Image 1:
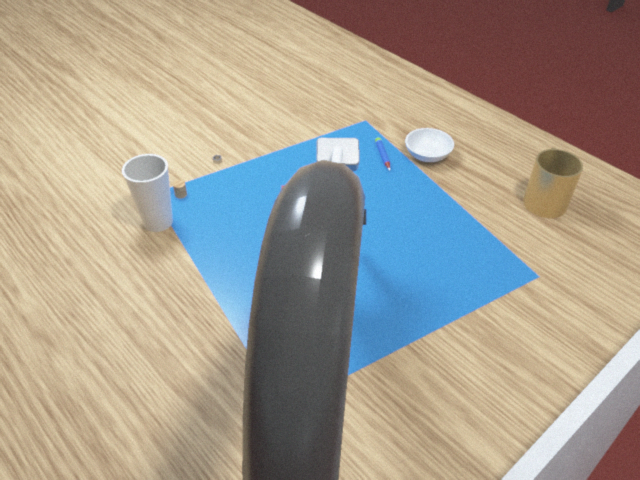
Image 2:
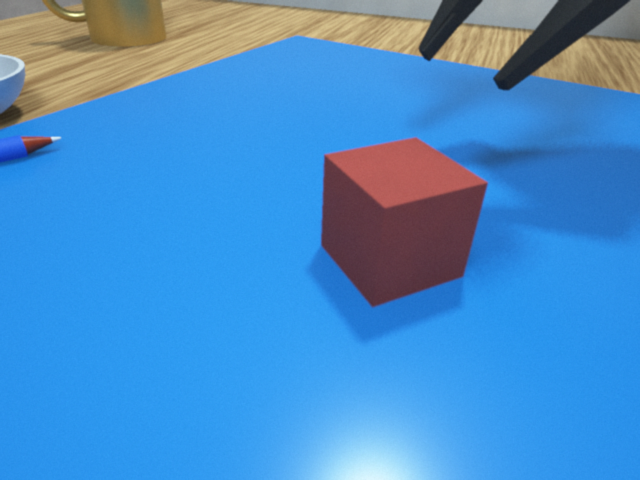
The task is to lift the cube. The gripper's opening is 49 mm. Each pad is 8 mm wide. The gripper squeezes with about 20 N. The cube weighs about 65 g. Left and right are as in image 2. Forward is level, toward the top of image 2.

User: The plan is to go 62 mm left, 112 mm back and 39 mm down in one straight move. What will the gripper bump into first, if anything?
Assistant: The cube
